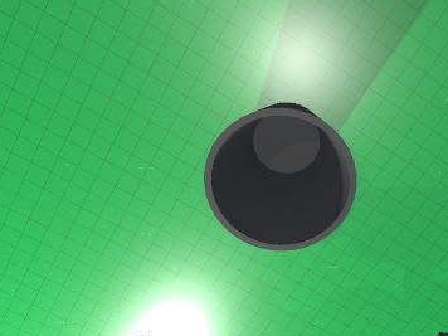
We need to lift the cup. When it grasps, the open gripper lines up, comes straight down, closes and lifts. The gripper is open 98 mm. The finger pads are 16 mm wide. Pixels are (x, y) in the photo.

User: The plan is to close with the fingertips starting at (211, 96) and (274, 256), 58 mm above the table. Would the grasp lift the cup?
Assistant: Yes.
